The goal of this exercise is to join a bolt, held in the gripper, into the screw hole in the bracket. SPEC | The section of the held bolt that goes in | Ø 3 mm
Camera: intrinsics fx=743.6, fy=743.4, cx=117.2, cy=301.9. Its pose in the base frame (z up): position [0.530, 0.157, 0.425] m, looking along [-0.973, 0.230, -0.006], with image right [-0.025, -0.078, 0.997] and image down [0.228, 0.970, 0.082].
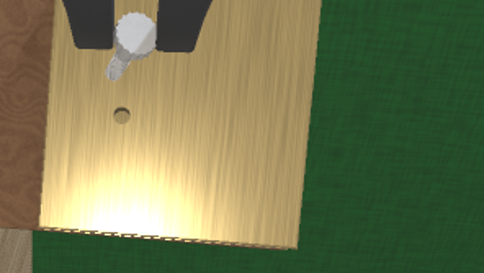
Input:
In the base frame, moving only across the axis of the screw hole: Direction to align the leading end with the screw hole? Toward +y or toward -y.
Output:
+y

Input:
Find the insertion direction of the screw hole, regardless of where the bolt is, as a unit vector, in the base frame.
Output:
[-0.99, 0.16, 0.00]
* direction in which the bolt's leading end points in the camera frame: [-0.25, 0.11, 0.96]

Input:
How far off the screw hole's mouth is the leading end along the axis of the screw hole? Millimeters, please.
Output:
Can't tell exactly when looking along the axis: about 22 to 40 mm. A side view would help.

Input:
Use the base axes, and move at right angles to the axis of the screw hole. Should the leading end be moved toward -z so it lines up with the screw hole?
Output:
no
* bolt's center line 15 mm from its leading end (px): (135,36)

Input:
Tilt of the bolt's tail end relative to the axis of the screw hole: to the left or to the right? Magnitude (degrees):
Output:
right, 15.3°

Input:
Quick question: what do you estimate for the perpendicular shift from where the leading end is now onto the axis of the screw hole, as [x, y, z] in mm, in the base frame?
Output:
[0.4, 2.6, 1.7]
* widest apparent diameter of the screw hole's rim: 17 px
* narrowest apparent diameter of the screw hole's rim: 17 px
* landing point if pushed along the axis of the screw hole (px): (115,102)
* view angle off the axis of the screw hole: 10.2°

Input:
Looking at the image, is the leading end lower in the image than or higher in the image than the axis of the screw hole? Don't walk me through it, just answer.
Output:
higher

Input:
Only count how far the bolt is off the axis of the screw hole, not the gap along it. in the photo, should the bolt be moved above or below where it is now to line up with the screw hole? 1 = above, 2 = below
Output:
2

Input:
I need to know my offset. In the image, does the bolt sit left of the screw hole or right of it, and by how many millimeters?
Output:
Left of it, 1 mm

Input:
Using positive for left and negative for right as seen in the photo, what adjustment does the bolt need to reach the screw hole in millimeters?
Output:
-1 mm
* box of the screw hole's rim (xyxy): [113, 106, 130, 124]
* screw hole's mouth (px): (121,115)
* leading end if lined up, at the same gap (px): (120,89)

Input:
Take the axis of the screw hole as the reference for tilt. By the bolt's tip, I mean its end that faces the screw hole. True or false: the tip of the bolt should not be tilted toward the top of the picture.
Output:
False

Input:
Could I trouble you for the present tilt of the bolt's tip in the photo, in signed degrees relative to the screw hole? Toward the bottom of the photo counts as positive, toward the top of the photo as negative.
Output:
+9.9°
